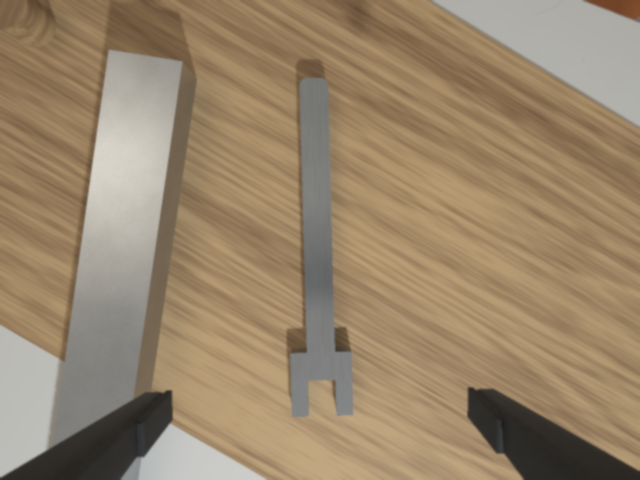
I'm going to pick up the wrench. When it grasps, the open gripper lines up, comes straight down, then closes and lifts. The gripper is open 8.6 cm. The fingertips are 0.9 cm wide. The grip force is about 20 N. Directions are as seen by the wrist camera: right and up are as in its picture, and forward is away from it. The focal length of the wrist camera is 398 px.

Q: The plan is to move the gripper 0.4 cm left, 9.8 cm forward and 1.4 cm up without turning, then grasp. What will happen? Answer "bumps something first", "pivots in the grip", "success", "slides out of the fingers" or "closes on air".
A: success

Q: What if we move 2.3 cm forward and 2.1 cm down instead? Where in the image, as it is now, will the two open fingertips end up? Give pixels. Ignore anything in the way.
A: [197, 438] and [441, 435]

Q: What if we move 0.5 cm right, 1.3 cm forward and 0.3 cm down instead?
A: [204, 398] and [469, 395]
